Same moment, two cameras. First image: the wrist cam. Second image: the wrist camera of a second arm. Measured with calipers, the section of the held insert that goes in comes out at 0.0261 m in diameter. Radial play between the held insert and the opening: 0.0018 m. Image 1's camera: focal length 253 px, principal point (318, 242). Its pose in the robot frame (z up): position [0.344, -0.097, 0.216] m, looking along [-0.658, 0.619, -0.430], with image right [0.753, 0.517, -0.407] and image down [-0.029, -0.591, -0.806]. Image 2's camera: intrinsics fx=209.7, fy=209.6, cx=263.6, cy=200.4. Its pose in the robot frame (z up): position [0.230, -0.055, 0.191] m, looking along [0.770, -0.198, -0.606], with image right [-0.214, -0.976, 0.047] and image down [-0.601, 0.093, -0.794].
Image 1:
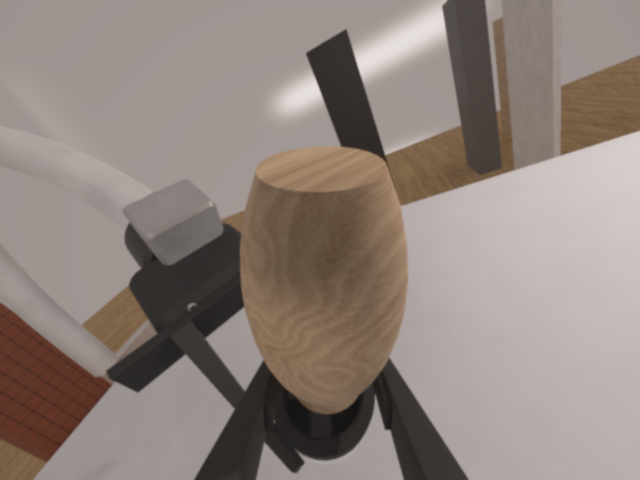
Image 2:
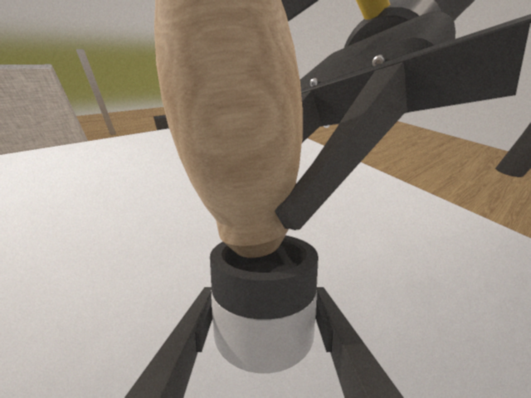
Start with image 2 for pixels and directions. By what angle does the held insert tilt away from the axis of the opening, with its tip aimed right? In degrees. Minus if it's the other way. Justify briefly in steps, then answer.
Tip at (257, 245)
50 mm back along its center line: (234, 101)
If it were straight, that would be at (256, 103)
The difference has a component of 21.3 px left
At about 3.11 px/mm, that's 21.3 / 3.11 = 6.8 mm
Its back end leans asin(6.8 / 50) = 8° that way, so its tip points right
Answer: +8
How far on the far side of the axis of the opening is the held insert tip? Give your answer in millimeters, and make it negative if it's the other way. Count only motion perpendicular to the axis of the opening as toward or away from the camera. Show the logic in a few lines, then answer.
Image 2: tip at (257, 245), opening at (264, 250)
Image 1: tip at (326, 382), opening at (322, 389)
Let g be the gap along the axis, d the offset away from image 2's camera, and s the offset to the right in image 2
s ≈ -2.5 mm
In image 2 it looks 2.1 mm out along the axis: 0.91 g + 0.41 d + 0.01 s = 2.1
In image 1 it looks 1.8 mm out along the axis: 0.25 g - 0.76 d - 0.6 s = 1.8
Solving: g = 2.2 mm, d = 0.3 mm
Answer: +0.3
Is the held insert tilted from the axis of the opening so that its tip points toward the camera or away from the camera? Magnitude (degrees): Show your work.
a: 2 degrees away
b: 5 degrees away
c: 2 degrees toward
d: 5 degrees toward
If it were straight, the held insert would be seen about 67° from end-on
It's seen about 62° from end-on
Its back end leans 67 - 62 = 5° toward the camera, so its tip points away from the camera
Answer: b
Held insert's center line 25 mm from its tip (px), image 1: (325, 345)
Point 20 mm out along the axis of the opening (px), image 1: (319, 371)
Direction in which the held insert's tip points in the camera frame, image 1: [0.03, 0.81, 0.59]
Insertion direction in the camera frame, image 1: [0.06, 0.70, 0.71]
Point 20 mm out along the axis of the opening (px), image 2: (264, 198)
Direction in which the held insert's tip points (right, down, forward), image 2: [0.14, 0.95, 0.28]
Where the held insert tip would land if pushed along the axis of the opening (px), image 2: (257, 250)
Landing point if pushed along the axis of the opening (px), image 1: (326, 384)
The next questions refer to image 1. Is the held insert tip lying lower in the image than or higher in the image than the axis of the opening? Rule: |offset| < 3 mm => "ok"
ok
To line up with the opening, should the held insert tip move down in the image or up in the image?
Down
